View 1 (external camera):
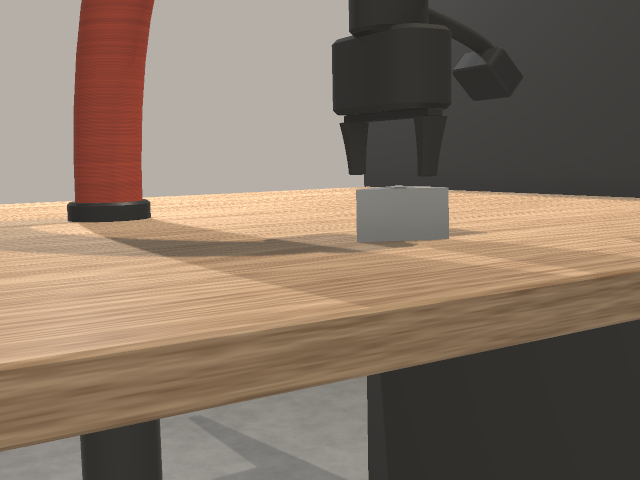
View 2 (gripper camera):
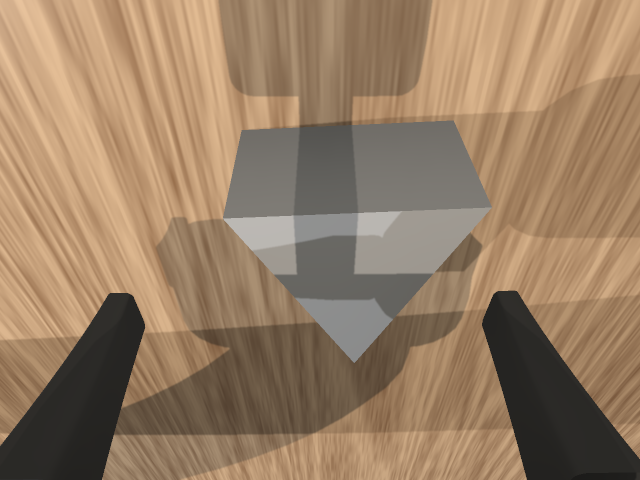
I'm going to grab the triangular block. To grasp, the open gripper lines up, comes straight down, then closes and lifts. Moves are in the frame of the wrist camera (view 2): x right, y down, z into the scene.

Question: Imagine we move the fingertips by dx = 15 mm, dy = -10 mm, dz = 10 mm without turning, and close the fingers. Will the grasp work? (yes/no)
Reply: yes

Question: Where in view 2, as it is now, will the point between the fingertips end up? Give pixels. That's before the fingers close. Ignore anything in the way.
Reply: (369, 267)
